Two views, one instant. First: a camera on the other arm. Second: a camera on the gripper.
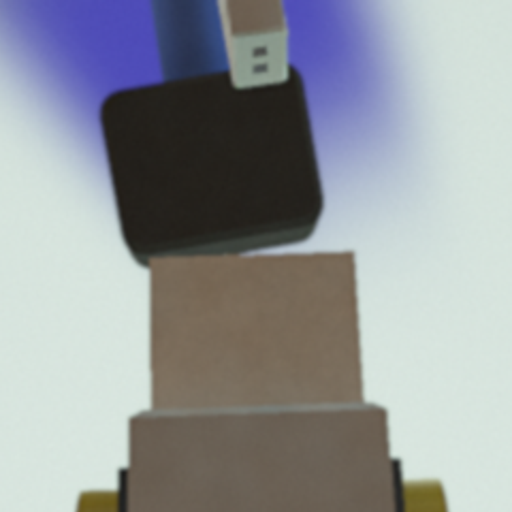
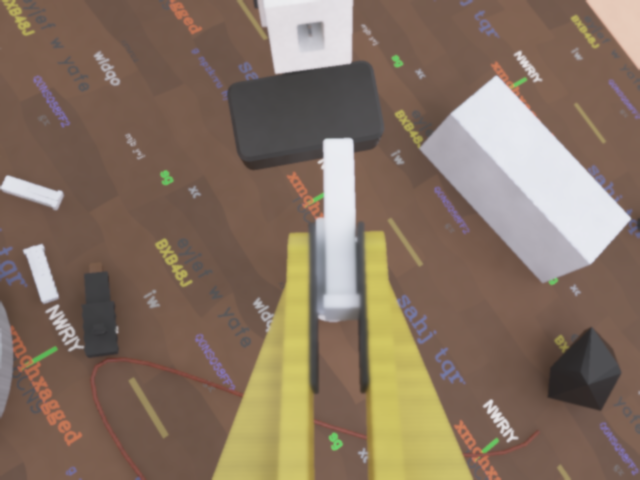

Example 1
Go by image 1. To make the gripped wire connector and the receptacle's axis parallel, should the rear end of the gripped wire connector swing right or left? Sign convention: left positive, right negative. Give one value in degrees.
-8

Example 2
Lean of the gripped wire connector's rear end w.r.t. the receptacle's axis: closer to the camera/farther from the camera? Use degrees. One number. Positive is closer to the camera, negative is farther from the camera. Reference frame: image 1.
+3

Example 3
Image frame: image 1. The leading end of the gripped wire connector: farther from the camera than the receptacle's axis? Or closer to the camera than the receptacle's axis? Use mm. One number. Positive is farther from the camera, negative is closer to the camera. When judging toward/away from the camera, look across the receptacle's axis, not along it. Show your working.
Leading end at [260, 60], receptacle at [254, 311]
Gap along the axis ≈ 25.6 mm
Pushed straight in, it lands at [270, 313]
Its miss has a component of 2.5 px farther from the camera
Scale that way ≈ 5.55 px/mm
Offset = 2.5 / 5.55 = 0.5 mm
Answer: +0.5

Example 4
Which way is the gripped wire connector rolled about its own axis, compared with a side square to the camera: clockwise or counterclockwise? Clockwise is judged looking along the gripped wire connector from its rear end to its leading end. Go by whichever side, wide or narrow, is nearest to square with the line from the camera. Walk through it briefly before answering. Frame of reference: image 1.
Across its leading end, its midline runs from [233, 64] to [287, 56]
Square to the camera, that would run from [233, 66] to [287, 54]
So it's rolled about 6° counterclockwise
Answer: Counterclockwise

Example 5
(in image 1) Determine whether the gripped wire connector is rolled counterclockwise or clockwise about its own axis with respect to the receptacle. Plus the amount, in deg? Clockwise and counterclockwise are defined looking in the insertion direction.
0°
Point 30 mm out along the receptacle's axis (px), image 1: [243, 17]
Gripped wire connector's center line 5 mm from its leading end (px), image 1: [251, 13]
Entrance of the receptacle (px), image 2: [311, 37]
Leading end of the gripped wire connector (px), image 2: [338, 149]
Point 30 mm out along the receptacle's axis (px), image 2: [334, 173]
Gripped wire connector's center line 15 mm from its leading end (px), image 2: [339, 228]
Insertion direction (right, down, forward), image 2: [-0.14, -0.92, 0.37]
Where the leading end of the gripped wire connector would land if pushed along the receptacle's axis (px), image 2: [318, 34]
